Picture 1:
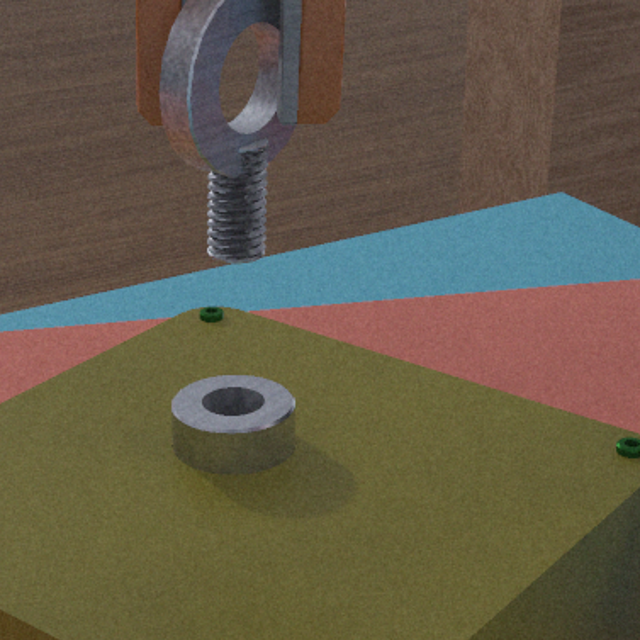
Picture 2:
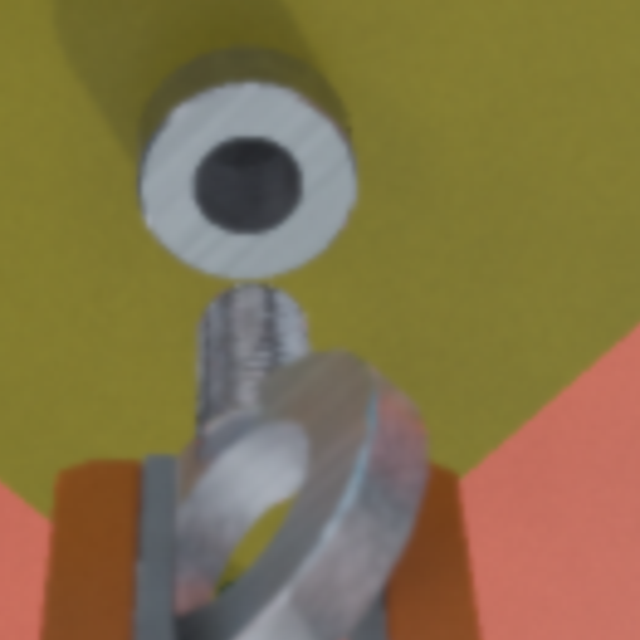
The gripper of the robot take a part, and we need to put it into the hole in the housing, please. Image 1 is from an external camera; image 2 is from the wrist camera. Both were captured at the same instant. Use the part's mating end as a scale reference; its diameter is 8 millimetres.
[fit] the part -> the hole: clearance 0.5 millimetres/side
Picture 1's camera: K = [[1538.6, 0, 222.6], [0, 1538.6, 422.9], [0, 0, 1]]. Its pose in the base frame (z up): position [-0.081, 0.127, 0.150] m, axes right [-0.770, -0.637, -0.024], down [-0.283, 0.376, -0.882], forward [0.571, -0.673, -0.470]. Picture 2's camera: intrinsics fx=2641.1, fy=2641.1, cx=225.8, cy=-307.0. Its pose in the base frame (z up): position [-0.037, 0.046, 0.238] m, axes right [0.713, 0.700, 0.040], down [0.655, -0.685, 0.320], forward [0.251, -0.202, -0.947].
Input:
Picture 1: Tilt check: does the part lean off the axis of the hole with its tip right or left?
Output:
Left
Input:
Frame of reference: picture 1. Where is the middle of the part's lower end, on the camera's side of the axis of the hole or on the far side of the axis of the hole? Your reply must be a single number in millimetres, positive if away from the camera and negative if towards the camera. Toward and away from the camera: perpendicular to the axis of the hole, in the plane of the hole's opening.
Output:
-1
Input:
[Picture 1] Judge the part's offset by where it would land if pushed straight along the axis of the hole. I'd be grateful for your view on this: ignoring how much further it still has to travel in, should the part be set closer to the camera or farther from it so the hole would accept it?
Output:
farther
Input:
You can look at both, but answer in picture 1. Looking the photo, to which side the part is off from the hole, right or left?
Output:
Right
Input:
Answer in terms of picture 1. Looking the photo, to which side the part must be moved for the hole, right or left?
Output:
Left
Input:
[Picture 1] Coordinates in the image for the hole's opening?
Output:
(233, 401)
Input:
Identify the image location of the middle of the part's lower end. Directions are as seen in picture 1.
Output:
(236, 253)
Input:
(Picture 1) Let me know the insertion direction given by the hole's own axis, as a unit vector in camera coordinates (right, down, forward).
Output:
[0.02, 0.88, 0.47]
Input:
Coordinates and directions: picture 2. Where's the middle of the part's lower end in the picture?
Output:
(253, 327)
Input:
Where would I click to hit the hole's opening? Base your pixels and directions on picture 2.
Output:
(248, 185)
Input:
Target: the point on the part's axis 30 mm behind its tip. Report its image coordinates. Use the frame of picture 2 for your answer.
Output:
(257, 596)
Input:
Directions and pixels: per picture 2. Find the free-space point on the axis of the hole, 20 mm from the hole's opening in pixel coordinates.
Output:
(261, 321)
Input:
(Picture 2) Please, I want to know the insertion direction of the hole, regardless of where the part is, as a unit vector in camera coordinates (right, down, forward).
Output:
[-0.04, -0.32, 0.95]
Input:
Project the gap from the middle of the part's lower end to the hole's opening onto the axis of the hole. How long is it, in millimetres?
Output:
23 mm
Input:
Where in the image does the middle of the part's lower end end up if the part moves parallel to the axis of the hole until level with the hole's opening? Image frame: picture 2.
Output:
(238, 170)
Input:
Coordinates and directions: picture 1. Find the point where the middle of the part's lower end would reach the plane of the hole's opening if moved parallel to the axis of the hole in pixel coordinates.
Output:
(239, 405)
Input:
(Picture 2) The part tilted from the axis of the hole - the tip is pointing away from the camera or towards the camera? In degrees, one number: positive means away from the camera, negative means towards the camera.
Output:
0
